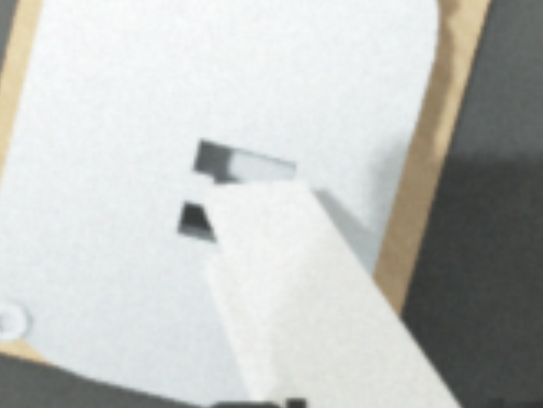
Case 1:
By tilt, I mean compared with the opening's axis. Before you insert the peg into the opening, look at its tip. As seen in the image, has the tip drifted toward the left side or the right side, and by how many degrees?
The left side, 14 degrees

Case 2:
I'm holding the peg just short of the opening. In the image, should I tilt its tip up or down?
Down

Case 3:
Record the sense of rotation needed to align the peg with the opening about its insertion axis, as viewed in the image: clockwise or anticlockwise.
clockwise

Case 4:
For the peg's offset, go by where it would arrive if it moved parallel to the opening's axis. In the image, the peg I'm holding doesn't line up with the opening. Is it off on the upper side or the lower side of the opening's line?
lower

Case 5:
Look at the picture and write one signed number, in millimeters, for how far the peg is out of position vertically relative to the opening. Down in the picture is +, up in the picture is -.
+0.8 mm

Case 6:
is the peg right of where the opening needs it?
yes

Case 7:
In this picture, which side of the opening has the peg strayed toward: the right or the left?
It has strayed toward the right.
